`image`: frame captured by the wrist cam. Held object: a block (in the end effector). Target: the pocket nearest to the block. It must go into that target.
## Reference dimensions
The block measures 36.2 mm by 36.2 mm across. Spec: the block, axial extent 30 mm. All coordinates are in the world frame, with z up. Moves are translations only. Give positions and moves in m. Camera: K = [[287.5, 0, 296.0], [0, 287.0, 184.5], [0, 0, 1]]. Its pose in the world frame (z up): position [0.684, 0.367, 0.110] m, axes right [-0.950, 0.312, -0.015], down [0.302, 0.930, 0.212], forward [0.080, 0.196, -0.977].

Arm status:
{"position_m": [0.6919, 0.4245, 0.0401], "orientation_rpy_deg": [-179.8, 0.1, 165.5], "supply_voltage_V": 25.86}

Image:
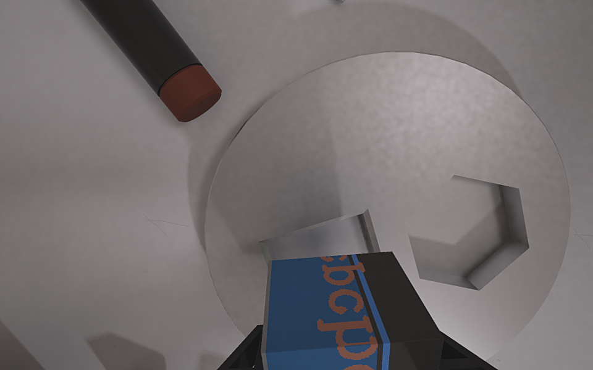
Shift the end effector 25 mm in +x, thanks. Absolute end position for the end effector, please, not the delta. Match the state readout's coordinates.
[0.7169, 0.4245, 0.0401]
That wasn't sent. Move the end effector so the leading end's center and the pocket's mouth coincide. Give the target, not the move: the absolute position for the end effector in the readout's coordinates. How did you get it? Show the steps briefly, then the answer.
Now at [0.6919, 0.4245, 0.0401]
Move by [-0.0007, 0.0009, -0.0185]
x: 0.6919 - 0.0007 = 0.6912
y: 0.4245 + 0.0009 = 0.4254
z: 0.0401 - 0.0185 = 0.0216
=> [0.6912, 0.4254, 0.0216]
